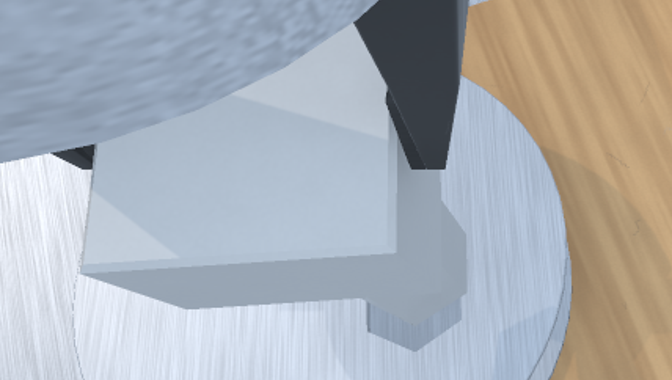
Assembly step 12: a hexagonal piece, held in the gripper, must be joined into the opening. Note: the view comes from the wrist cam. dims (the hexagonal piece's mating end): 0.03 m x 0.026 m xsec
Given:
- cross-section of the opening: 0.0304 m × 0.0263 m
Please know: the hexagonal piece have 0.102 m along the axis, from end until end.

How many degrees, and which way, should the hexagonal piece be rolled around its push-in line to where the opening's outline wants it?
4° counterclockwise.
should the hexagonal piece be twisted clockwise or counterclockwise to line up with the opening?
counterclockwise
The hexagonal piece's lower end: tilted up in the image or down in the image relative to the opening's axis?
Up
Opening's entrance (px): (413, 299)
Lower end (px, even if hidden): (415, 267)
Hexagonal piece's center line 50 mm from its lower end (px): (356, 214)
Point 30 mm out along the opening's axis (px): (387, 263)
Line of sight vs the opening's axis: 22°
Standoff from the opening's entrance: 27.6 mm
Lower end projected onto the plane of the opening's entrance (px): (436, 300)
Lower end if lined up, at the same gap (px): (390, 266)
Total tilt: 7°
